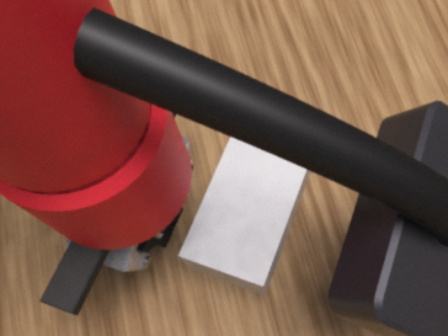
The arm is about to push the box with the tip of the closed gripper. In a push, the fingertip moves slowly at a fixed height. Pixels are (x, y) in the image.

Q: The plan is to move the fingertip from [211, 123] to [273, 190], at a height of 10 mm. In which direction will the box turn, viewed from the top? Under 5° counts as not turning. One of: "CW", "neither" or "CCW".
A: CW
